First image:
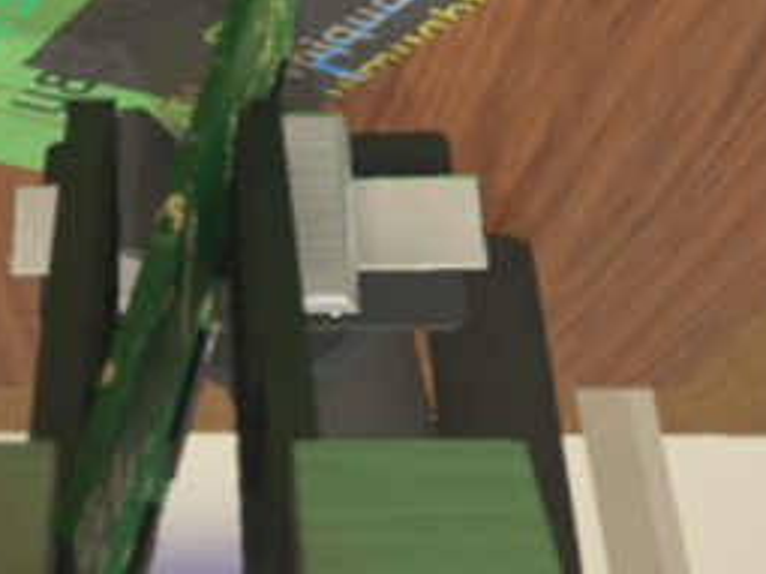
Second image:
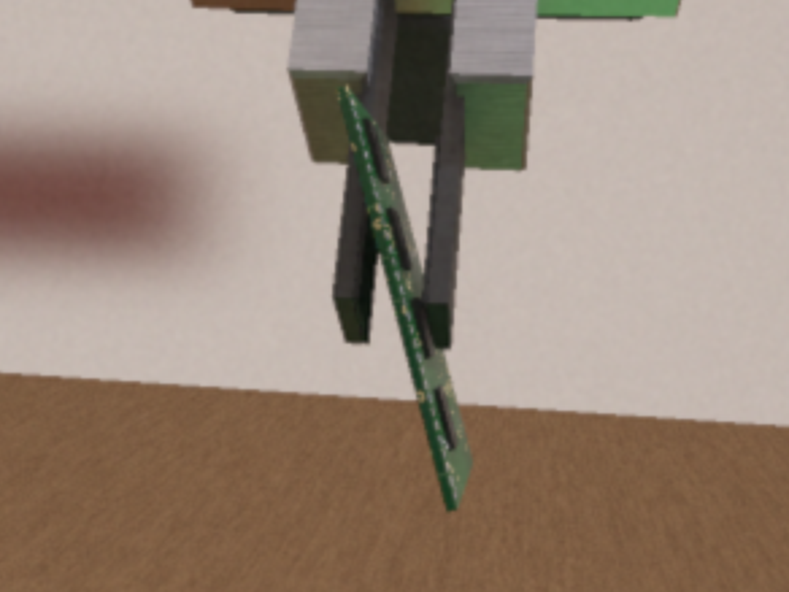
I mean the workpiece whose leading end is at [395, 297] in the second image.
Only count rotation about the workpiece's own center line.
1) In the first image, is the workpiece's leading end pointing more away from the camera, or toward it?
away

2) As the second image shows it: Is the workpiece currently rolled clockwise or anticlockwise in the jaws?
anticlockwise
